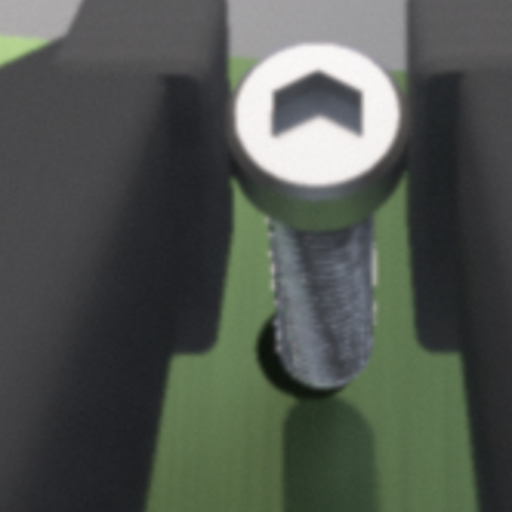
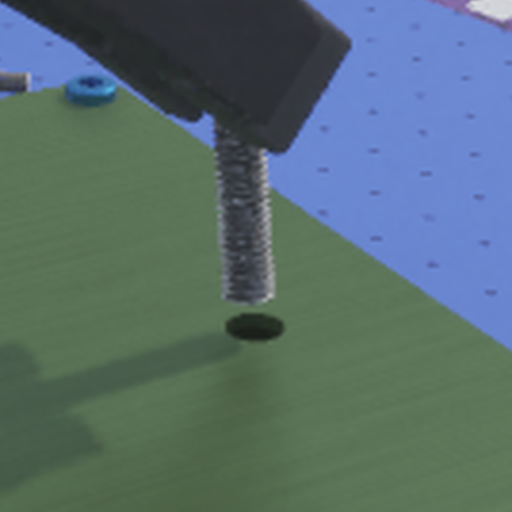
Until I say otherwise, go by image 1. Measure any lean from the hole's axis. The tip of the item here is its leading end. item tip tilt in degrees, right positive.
8.5

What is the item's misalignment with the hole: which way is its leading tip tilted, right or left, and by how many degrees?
Right, 8.5 degrees

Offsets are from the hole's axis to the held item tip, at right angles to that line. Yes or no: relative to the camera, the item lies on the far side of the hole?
No

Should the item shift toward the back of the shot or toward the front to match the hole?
Toward the back

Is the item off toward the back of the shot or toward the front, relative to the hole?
Toward the front

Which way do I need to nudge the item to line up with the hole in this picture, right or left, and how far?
Left, 1.0 mm
